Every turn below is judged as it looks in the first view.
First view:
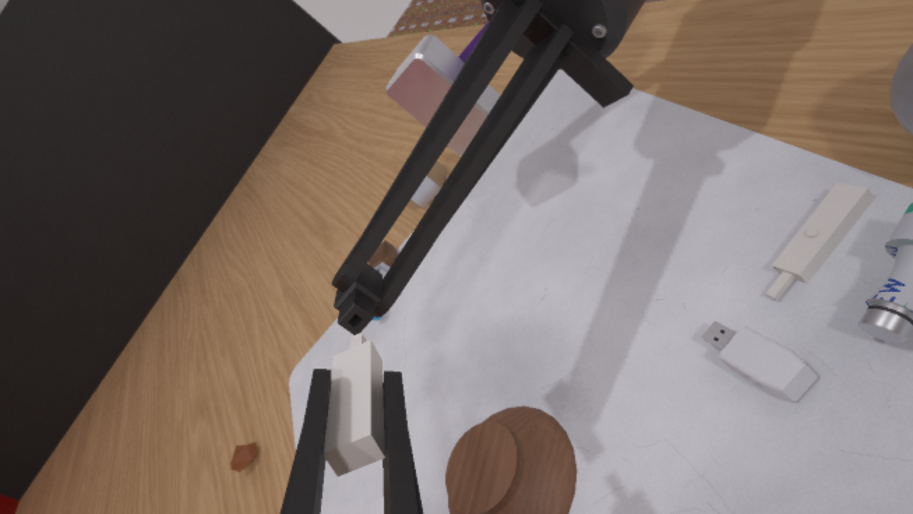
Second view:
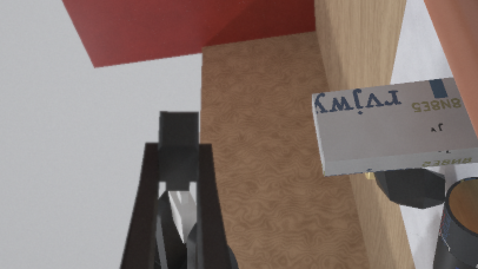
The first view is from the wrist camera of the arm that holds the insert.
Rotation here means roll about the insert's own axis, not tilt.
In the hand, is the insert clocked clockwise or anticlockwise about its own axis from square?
anticlockwise
